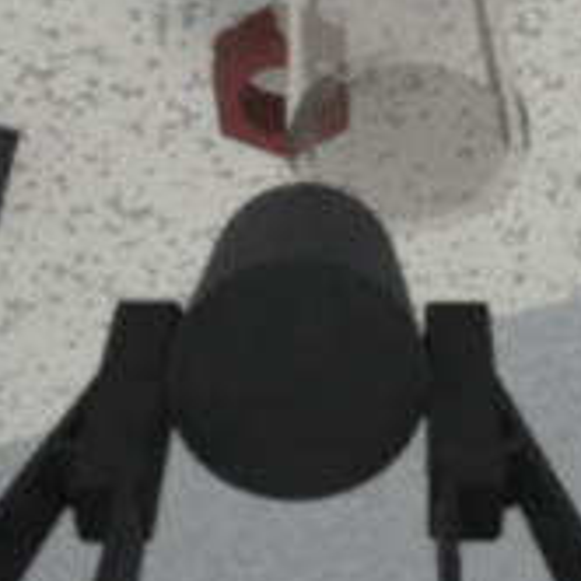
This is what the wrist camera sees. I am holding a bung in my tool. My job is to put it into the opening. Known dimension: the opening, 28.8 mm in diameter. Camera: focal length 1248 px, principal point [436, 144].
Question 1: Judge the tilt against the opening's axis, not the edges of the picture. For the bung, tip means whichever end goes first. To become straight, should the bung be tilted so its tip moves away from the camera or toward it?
It should be tilted so its tip moves toward the camera.

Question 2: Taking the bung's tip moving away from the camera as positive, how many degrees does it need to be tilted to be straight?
-25°

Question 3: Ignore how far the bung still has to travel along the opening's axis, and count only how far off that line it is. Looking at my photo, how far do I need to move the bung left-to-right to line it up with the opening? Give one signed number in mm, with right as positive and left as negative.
+15.5 mm

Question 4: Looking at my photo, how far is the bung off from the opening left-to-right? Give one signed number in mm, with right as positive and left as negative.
-15.5 mm

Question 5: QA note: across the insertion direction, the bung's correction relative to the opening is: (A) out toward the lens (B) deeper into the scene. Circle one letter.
A
